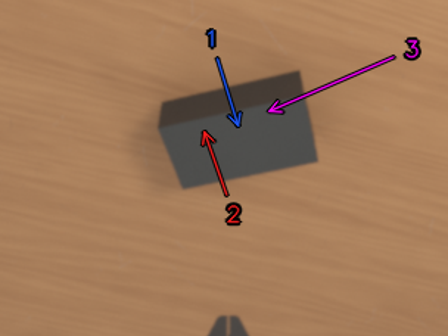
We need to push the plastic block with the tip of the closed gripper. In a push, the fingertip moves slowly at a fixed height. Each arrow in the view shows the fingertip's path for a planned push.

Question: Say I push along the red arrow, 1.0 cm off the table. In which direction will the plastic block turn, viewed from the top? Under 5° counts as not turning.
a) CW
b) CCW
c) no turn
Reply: a
